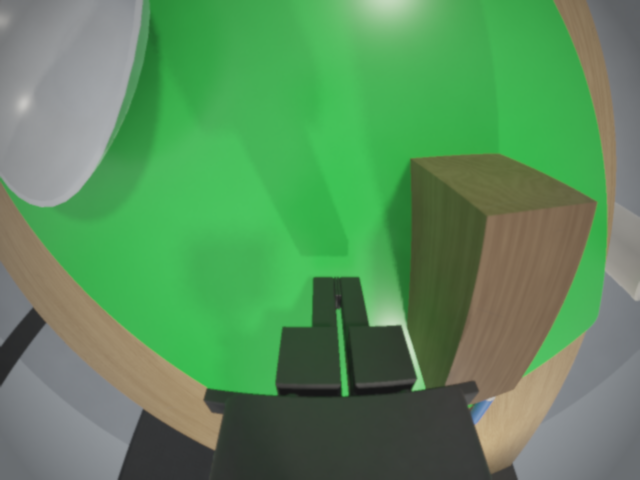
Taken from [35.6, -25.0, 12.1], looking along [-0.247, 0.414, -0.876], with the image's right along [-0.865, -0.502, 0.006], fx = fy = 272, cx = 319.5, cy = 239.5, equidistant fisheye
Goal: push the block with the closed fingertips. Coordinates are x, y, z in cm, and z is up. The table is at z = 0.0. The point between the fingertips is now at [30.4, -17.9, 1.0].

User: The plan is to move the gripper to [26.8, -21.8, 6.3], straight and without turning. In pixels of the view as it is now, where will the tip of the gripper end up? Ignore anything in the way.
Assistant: [478, 332]

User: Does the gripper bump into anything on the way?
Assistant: Yes.
